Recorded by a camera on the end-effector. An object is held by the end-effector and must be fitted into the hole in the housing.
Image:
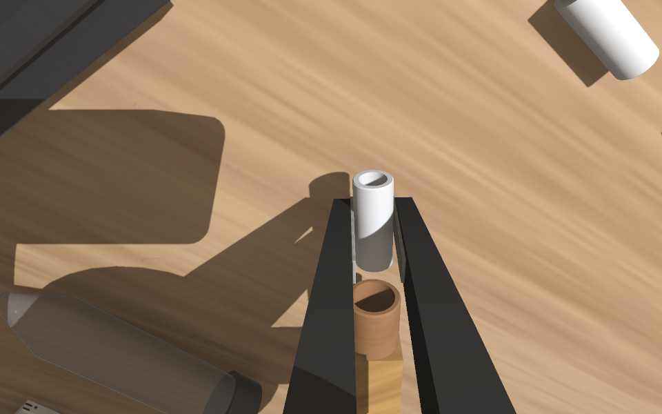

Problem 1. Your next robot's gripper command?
It's lined up and straight, so push it straight in.
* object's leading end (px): (374, 260)
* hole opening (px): (373, 296)
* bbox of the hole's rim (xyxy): [352, 281, 395, 312]
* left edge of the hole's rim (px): (351, 295)
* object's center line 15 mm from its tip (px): (373, 203)
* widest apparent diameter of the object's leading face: 37 px
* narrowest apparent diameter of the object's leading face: 23 px
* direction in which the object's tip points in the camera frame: [0.06, 0.85, 0.53]
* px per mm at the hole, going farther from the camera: 3.0
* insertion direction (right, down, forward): [0.04, 0.84, 0.54]
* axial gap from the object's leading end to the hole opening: 11.0 mm
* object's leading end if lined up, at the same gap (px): (374, 260)
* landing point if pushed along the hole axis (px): (373, 296)
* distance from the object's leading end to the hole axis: 0.1 mm
